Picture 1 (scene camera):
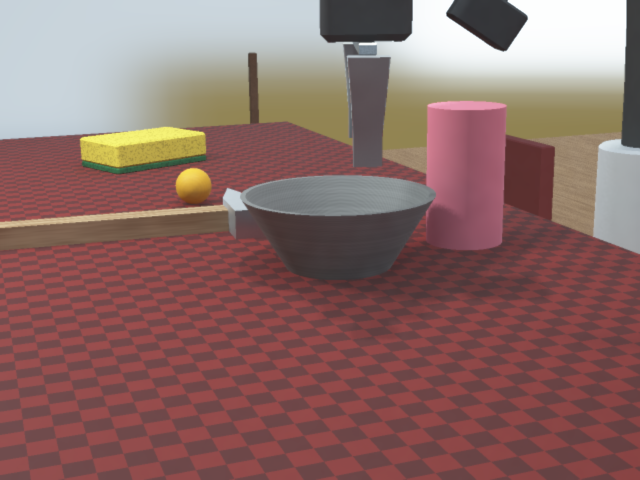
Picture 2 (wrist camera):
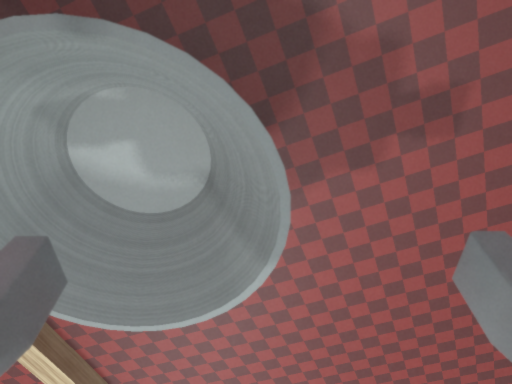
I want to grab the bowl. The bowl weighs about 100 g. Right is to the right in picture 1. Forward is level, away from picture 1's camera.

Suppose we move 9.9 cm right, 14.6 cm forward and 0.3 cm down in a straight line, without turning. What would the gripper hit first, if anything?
The cylinder
